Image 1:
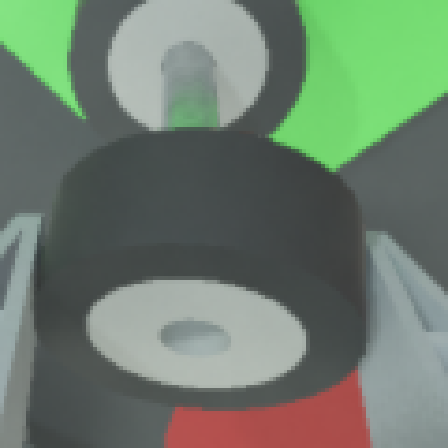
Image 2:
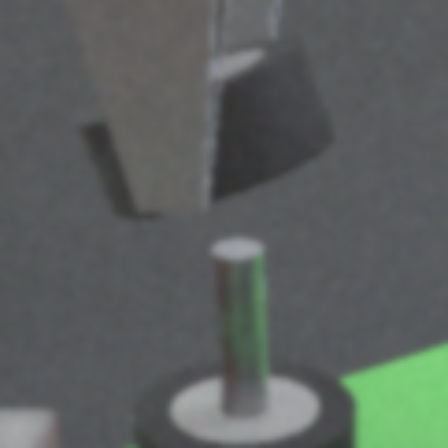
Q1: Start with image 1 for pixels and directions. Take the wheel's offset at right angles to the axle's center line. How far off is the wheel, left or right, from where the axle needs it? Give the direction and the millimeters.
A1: 0.6 mm right
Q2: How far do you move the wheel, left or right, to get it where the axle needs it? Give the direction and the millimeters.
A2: 0.6 mm left
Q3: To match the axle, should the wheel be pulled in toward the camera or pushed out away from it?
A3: Pulled in
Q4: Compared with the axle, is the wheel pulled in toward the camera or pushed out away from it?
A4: Pushed out
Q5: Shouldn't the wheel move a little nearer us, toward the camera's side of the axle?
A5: Yes
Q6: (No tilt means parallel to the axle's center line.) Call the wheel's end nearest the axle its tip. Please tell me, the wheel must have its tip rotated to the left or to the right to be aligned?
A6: To the left.
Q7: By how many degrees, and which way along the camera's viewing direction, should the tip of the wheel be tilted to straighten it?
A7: 19° away from the camera
